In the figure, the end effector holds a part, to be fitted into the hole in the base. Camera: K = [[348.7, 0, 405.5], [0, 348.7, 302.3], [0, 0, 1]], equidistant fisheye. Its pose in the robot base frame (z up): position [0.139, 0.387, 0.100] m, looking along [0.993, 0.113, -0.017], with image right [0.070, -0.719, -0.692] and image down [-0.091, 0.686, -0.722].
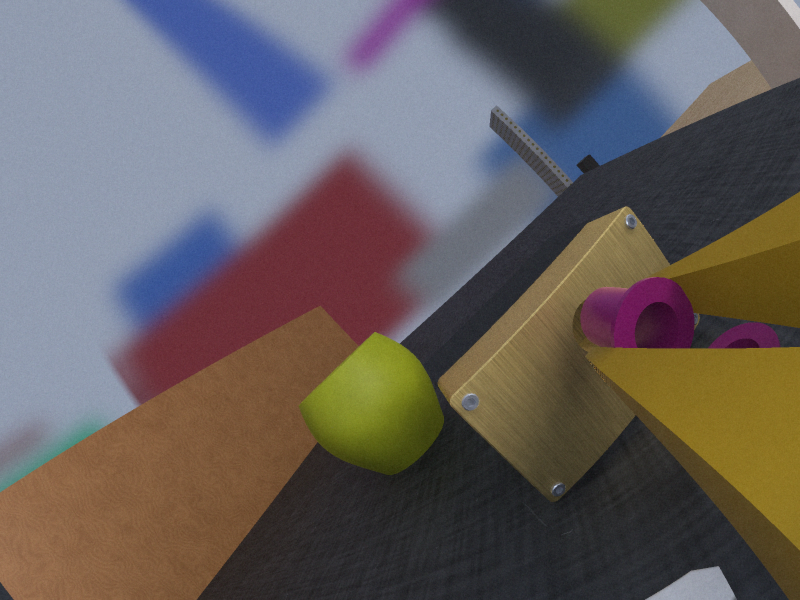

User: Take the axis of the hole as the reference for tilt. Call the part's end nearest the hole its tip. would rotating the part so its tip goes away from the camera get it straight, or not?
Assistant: no
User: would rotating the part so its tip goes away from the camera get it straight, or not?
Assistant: no
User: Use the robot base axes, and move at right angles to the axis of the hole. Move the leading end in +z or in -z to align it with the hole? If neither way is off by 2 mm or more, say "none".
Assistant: -z
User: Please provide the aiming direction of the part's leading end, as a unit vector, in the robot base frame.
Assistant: [1.00, -0.02, -0.04]
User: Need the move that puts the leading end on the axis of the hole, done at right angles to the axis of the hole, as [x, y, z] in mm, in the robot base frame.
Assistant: [0.1, -0.3, -4.6]
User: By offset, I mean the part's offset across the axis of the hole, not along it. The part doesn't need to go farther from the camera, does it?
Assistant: Yes, it does.
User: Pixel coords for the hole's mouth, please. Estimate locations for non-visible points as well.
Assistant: [595, 324]
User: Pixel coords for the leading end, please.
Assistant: [606, 316]
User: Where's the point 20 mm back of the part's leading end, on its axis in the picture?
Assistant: [637, 325]
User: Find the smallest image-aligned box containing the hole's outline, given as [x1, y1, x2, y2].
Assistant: [572, 297, 616, 352]
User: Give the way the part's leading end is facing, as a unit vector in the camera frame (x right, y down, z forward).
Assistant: [0.11, -0.08, 0.99]
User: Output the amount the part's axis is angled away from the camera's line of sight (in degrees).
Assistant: 27.6
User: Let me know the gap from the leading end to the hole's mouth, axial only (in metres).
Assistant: 0.0120
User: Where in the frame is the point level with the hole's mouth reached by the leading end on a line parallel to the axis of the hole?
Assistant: [587, 316]
